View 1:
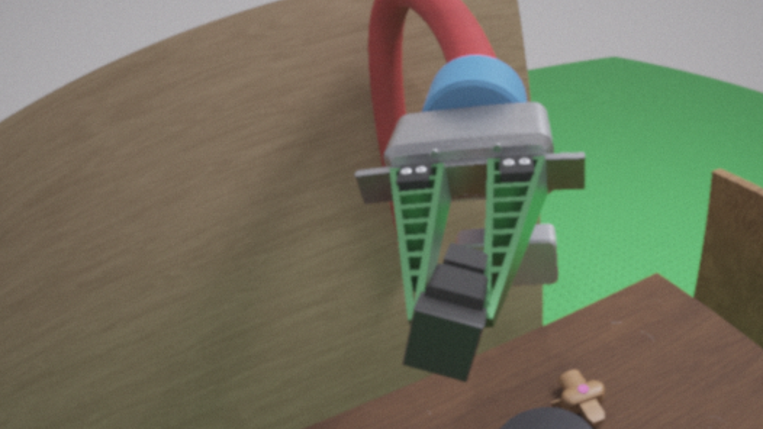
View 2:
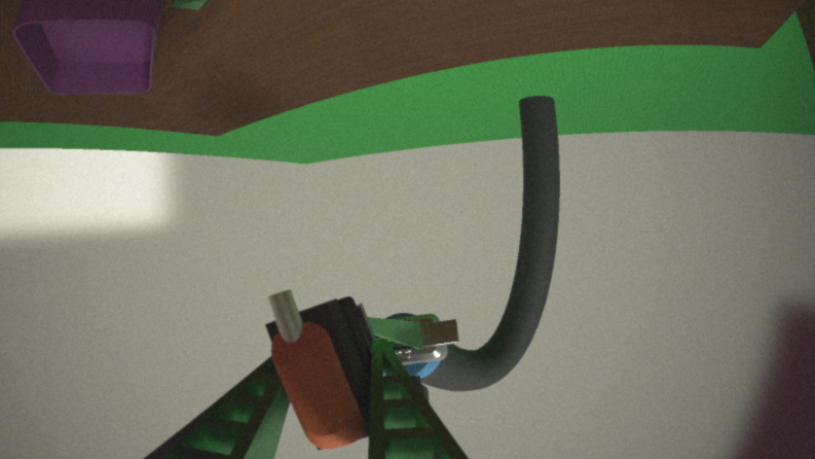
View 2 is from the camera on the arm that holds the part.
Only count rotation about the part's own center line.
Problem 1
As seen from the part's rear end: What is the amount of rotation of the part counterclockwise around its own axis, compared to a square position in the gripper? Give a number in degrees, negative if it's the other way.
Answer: 19
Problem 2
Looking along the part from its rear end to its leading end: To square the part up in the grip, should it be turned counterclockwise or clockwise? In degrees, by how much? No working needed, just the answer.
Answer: 19° clockwise
